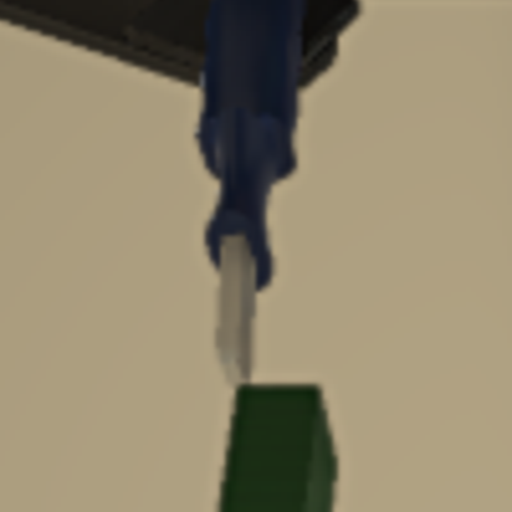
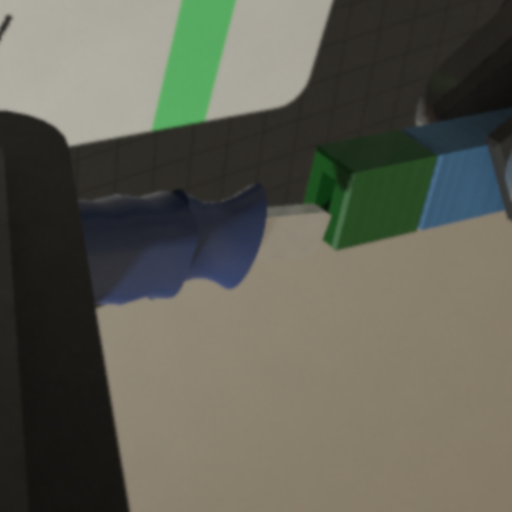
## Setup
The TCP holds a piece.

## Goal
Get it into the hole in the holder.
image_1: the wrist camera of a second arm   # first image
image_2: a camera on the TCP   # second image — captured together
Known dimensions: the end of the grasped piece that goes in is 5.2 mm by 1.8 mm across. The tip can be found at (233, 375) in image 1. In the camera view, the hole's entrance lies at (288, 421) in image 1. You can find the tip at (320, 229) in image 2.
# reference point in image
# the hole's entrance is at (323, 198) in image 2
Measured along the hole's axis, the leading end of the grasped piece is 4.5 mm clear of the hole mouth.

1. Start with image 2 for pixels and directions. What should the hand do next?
Swing the piece's back end 5° down in the image and 8° away from the camera, pivoting on its tip. Move the piece 3 mm up in the image and 4 mm away from the camera. Then slide it straight in.
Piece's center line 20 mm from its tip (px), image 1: (245, 160)
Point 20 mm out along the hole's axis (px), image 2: (169, 231)
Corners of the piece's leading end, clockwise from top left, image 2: (322, 209), (331, 215), (318, 248), (309, 242)
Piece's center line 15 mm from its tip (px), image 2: (212, 240)
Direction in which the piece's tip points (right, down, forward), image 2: [0.83, -0.03, 0.56]
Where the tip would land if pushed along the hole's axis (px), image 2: (353, 221)
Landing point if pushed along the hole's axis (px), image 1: (225, 422)

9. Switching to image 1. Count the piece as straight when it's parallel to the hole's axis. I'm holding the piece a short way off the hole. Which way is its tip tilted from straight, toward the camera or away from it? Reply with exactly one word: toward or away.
away
